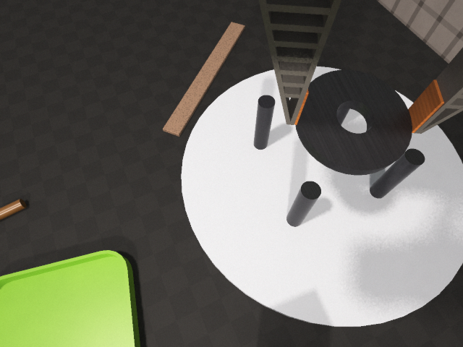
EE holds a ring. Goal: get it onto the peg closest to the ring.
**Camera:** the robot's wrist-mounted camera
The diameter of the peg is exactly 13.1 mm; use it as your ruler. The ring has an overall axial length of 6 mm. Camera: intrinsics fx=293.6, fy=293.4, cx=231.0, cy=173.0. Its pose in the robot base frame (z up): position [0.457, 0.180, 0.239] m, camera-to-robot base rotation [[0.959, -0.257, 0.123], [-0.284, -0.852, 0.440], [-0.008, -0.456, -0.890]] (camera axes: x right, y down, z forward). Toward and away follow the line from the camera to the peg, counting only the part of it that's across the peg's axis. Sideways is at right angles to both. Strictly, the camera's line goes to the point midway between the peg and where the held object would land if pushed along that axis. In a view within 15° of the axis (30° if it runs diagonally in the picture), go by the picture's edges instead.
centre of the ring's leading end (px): (349, 123)
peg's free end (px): (311, 190)
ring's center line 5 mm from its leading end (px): (354, 117)
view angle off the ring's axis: 38 degrees
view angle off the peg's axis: 28 degrees
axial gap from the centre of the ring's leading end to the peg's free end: 70.0 mm
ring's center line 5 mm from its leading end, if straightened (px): (353, 116)
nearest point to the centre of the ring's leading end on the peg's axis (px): (349, 123)
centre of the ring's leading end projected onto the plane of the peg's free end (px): (311, 190)

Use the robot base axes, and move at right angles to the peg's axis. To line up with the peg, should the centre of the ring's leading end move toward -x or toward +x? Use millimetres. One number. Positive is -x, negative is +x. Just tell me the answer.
0.0

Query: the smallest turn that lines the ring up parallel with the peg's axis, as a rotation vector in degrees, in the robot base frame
[-8, -1, 0]

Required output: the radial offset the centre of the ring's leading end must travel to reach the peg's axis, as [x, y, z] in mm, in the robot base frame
[0.0, 0.0, 0.0]

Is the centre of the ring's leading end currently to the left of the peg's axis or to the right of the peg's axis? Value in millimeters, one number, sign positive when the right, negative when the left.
0.0

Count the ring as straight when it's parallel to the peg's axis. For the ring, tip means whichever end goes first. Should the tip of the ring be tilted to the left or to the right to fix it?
The tip should be tilted to the right.

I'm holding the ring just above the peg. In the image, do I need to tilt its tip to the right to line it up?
Yes

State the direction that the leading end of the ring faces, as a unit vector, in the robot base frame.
[-0.02, 0.13, -0.99]

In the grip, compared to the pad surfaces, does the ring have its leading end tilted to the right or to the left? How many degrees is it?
left, 1 degree
